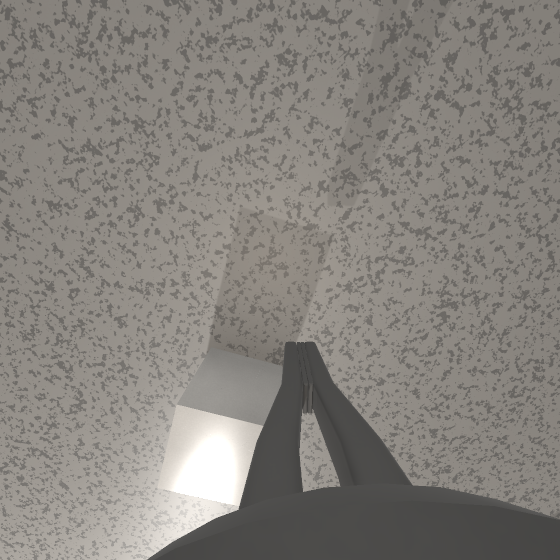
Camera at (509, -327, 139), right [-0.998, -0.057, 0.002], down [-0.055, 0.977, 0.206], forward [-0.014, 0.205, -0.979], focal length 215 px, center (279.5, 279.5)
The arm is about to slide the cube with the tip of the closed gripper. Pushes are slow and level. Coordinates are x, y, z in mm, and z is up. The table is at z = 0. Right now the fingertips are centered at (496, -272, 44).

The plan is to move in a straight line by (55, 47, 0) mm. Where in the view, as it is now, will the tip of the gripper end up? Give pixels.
(190, 429)

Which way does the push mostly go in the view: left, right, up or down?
left

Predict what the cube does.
It slides, and turns counterclockwise by about 35° (seen from above).
